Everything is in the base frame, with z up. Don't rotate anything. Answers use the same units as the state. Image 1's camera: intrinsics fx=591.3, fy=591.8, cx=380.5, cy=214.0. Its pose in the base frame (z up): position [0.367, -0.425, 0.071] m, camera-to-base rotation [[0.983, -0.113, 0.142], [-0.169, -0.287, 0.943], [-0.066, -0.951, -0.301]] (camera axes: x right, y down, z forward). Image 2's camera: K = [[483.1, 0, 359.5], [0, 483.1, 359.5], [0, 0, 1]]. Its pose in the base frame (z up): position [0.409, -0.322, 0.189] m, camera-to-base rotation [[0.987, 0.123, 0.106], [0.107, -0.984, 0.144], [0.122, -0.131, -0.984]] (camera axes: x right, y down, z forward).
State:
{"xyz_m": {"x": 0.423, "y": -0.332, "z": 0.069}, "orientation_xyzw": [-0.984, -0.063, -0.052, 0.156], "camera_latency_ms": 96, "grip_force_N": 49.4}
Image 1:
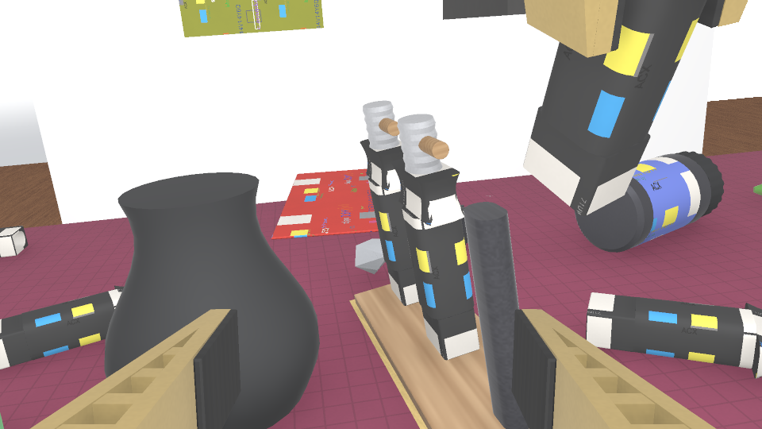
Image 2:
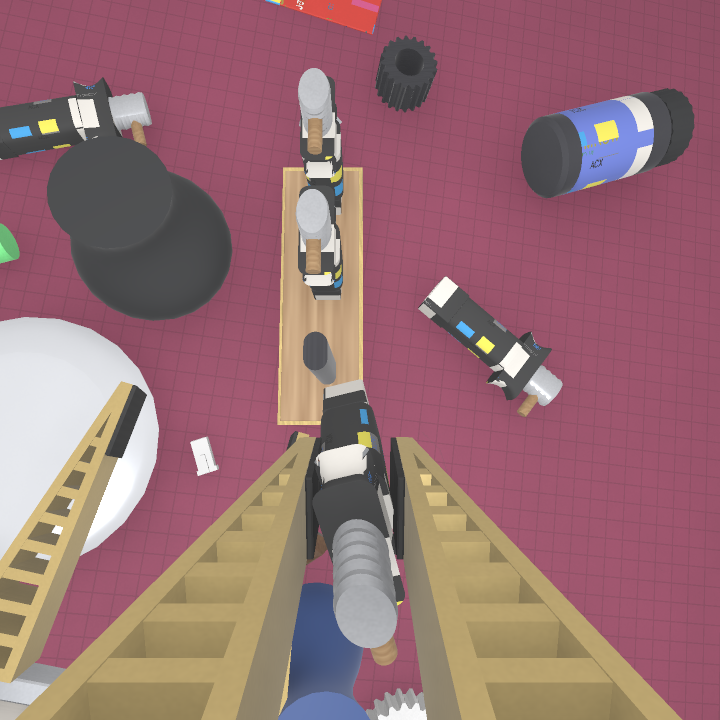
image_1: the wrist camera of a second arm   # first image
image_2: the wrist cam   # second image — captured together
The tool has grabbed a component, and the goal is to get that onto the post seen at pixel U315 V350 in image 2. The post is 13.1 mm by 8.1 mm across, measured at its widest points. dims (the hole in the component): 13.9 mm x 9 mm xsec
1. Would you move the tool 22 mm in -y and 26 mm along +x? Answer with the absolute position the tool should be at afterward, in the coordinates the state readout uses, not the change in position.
{"x": 0.449, "y": -0.354, "z": 0.069}
